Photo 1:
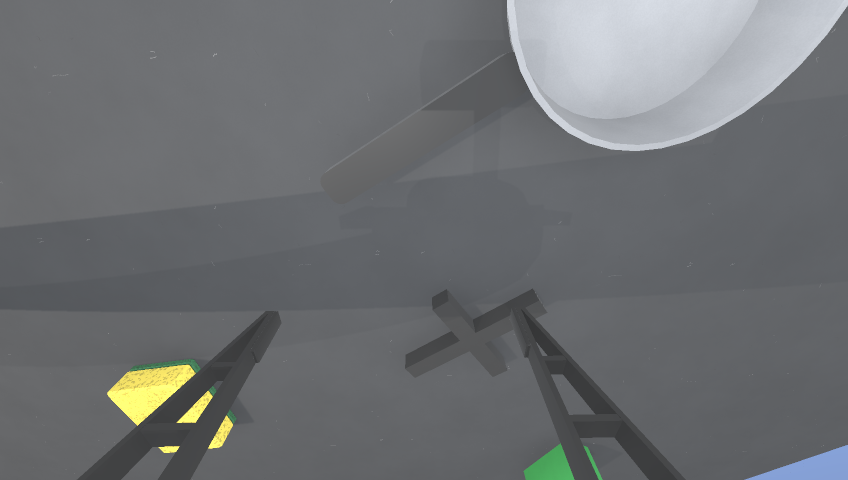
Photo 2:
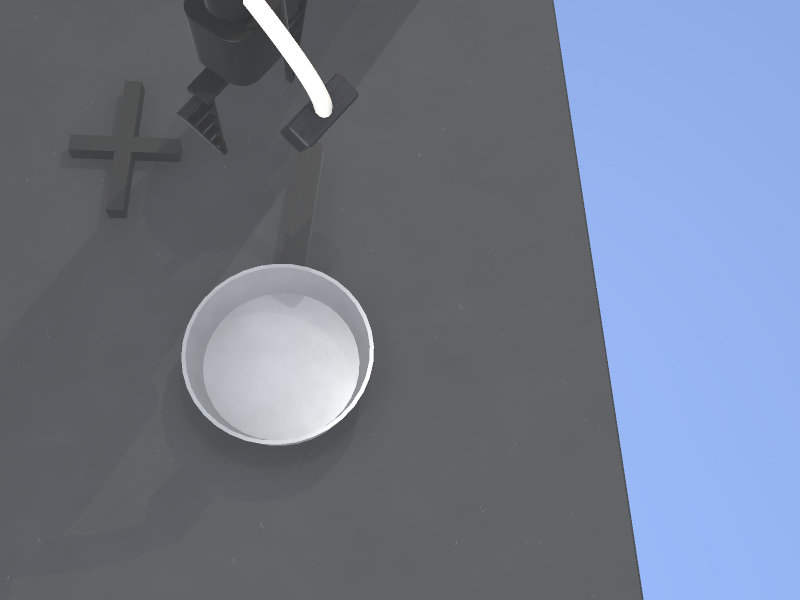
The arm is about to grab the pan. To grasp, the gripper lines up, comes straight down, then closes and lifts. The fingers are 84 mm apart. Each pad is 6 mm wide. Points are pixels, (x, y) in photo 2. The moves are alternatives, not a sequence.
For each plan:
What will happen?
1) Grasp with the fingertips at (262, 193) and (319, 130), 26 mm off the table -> A finger catches its edge, and pushes it aside.
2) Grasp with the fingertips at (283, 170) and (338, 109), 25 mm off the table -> A finger catches its edge, and pushes it aside.
